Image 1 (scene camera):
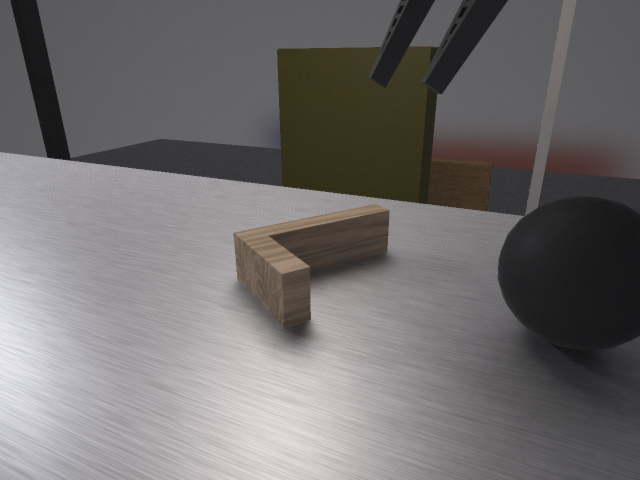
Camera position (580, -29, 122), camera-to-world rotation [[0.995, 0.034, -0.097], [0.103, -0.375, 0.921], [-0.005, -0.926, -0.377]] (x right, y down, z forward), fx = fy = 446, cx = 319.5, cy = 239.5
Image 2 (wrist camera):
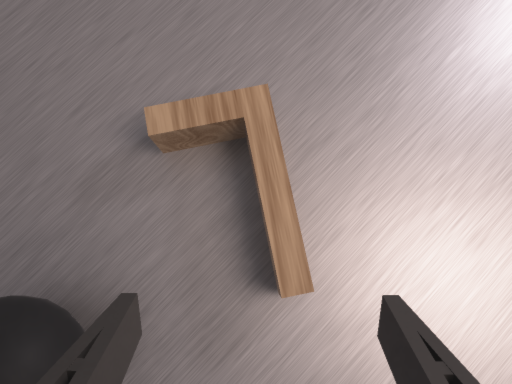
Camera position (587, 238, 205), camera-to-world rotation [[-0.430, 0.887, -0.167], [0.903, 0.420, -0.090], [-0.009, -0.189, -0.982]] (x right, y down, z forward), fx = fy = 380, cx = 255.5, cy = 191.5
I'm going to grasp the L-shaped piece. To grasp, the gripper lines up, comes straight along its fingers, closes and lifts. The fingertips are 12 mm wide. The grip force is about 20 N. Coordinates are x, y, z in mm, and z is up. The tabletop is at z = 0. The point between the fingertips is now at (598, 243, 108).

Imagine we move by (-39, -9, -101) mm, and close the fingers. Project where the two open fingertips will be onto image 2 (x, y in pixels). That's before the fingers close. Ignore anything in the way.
(218, 212) and (330, 213)

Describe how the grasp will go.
It's held firmly, and lifts cleanly.

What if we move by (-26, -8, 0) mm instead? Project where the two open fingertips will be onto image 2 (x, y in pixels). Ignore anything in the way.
(160, 206) and (388, 207)

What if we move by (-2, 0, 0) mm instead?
(143, 306) and (382, 308)
